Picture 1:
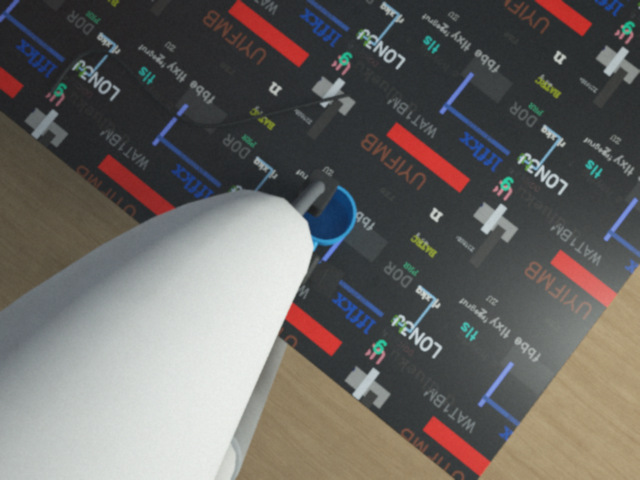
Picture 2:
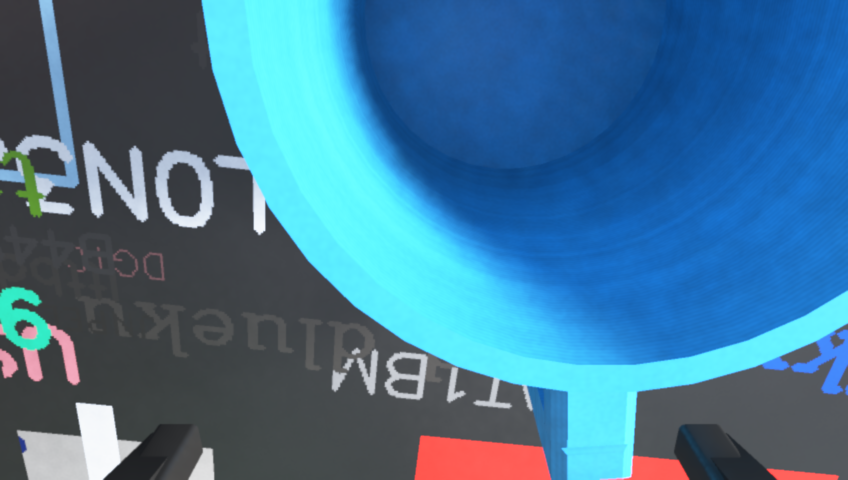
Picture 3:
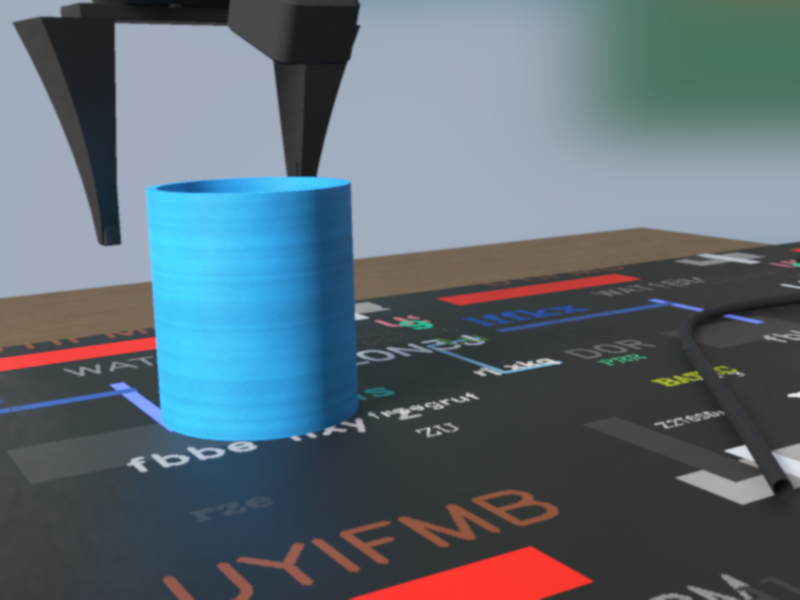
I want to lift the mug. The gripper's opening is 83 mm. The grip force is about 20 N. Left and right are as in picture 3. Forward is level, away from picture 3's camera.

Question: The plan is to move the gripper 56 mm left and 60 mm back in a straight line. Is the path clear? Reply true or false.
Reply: false
